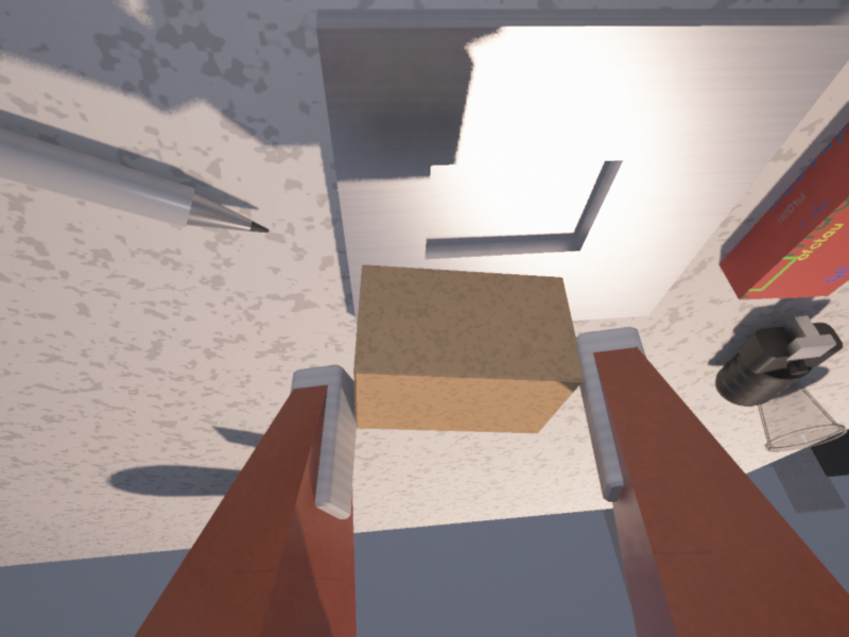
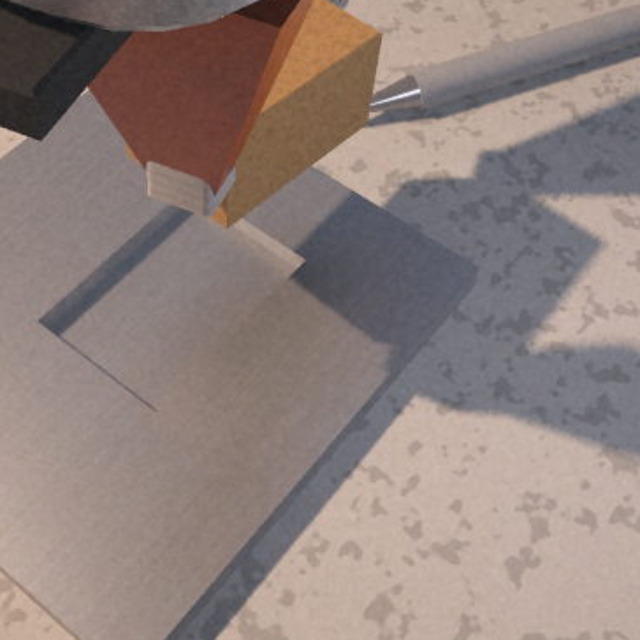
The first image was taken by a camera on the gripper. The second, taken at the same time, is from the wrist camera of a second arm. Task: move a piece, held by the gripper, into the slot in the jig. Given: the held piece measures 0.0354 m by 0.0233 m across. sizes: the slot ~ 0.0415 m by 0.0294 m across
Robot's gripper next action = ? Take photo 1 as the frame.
Tilt the piece's tail end 5° right, pivoting on its leading end. Turn it 4° counterclockwise, as seen from its tail end. Move the piece 17.0 mm right and 8.7 mm away from the camera. Then guide it straight in.
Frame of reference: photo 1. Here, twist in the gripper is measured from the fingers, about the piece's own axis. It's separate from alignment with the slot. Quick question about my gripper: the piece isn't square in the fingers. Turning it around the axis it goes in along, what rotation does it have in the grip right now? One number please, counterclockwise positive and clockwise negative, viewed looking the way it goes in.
-20°
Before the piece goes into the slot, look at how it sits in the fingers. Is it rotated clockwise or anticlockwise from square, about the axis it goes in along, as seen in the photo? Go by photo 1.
It's rotated clockwise from square.
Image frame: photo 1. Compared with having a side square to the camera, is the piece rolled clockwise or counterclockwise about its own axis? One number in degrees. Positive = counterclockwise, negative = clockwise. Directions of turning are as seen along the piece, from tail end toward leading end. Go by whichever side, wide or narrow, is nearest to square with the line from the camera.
-11
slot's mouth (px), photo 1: (515, 214)
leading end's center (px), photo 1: (453, 307)
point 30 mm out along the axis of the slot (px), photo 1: (546, 320)
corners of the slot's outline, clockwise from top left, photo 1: (431, 165), (624, 159), (580, 251), (424, 259)
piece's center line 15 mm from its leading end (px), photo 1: (457, 376)
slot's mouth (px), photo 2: (174, 289)
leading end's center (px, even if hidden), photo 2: (250, 140)
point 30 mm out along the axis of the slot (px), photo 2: (160, 187)
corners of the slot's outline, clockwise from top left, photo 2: (37, 321), (190, 184), (305, 260), (156, 412)
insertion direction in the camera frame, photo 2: [-0.02, 0.59, 0.81]
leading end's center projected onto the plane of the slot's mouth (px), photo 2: (252, 236)
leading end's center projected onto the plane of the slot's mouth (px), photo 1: (437, 207)
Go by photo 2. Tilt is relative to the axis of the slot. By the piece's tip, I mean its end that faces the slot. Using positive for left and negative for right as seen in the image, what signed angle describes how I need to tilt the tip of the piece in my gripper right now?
-4°
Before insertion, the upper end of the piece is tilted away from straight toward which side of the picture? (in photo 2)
Right
